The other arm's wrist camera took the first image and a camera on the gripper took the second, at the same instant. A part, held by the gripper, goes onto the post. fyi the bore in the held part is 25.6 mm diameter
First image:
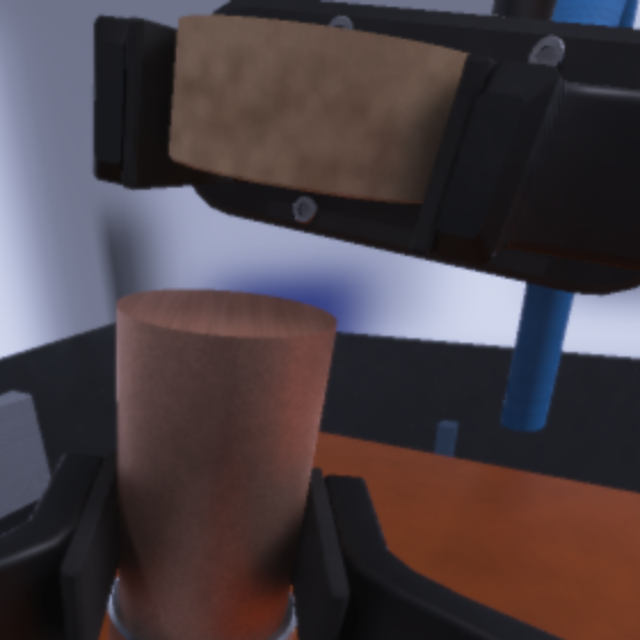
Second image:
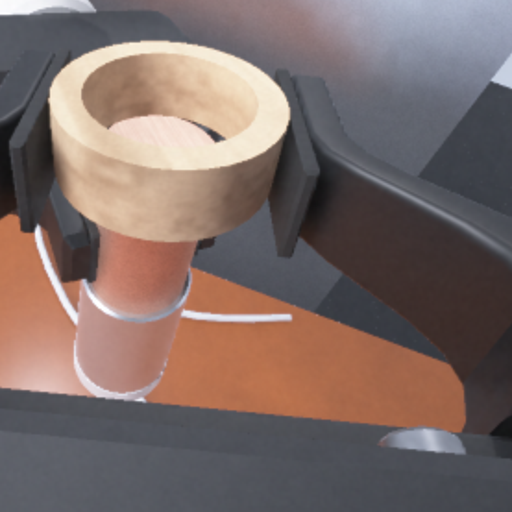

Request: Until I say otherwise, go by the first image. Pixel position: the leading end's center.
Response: [306, 176]
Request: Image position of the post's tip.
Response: [227, 309]
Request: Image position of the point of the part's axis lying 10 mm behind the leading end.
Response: [326, 74]
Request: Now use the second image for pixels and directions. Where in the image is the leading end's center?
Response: [164, 160]
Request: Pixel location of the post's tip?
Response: [161, 150]
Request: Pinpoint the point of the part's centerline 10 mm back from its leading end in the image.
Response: [168, 108]
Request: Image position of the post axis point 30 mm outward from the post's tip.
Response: [188, 16]
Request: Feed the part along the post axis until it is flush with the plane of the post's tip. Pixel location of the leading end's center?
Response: [152, 216]
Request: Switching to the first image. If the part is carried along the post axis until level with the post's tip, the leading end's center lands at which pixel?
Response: [291, 290]
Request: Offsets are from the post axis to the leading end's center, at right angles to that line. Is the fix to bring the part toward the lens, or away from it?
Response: Toward the lens, 16 mm.
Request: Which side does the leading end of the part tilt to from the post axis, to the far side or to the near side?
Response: far side
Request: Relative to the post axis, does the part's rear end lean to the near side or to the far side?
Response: near side
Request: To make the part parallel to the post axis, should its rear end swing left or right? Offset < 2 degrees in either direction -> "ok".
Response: left
